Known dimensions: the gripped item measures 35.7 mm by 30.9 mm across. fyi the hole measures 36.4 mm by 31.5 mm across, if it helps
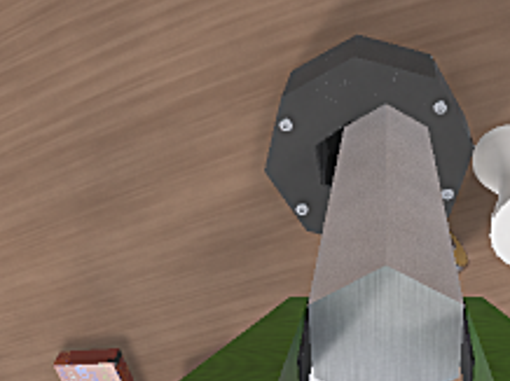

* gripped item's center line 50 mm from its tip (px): (386, 198)
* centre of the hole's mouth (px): (356, 161)
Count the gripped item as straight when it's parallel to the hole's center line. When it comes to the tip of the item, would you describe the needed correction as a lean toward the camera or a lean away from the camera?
Toward
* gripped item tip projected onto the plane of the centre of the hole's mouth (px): (385, 121)
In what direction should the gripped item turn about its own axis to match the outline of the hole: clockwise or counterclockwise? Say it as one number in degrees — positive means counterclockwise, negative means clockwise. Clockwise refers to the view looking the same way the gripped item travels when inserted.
+7
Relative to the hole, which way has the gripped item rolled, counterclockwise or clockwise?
clockwise
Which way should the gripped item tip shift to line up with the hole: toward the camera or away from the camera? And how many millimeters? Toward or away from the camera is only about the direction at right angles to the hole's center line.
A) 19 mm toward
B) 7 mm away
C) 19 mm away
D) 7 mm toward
C
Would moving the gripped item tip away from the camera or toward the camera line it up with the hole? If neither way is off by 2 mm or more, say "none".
away
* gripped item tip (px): (386, 149)
